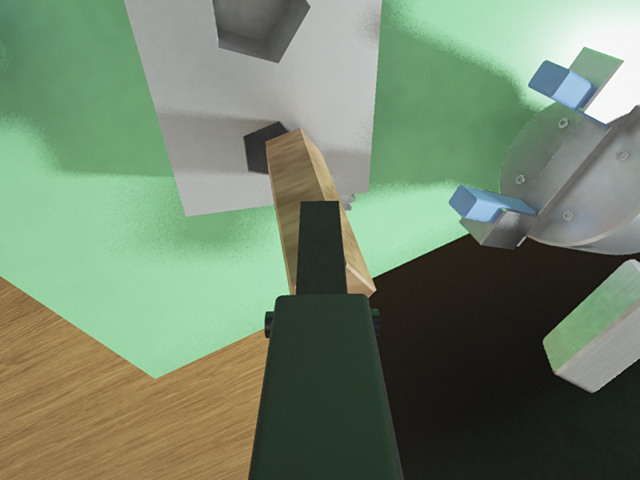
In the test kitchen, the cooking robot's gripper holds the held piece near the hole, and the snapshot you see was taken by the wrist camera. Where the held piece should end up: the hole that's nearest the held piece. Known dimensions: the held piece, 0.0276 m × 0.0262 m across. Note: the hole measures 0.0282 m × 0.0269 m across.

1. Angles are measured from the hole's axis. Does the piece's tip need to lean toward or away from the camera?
It needs to lean away from the camera.
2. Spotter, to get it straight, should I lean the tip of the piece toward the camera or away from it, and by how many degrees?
Away from the camera, 2°
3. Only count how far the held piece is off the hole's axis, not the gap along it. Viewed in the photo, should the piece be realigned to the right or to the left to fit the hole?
Left
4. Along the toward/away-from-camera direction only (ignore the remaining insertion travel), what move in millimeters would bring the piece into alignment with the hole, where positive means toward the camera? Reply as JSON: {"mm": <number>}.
{"mm": 3}
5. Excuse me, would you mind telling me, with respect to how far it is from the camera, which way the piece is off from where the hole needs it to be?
Too far from the camera
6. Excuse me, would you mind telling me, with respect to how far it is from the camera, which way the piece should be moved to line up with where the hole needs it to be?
Nearer the camera
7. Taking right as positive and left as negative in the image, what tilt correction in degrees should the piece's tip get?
-2°
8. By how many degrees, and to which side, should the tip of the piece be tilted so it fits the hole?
2° to the left
